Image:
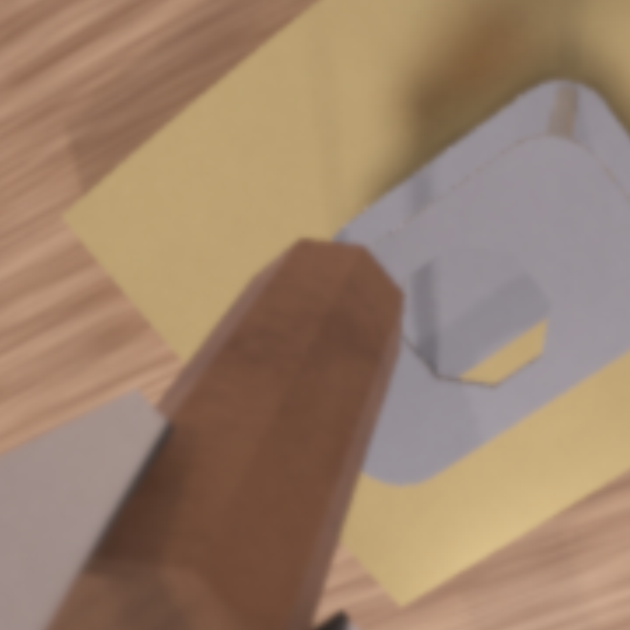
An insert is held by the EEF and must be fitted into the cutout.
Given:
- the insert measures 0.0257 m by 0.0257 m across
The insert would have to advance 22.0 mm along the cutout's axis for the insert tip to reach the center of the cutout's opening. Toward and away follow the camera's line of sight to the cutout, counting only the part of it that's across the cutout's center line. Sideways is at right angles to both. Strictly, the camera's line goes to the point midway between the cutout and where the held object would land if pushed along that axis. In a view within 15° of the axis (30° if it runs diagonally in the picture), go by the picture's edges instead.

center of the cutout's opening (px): [473, 318]
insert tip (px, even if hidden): [327, 313]
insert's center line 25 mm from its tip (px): [300, 364]
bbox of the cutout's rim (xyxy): [399, 246, 548, 386]
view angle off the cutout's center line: 22.7°
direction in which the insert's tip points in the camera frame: [0.00, -0.33, 0.95]
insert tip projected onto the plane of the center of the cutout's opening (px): [352, 269]
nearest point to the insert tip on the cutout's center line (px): [459, 366]
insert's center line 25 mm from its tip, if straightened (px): [292, 374]

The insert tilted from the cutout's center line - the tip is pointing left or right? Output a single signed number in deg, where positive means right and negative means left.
-1.2

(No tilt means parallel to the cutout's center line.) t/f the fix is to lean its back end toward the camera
false

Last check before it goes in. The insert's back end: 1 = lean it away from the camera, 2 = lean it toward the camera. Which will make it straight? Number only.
1
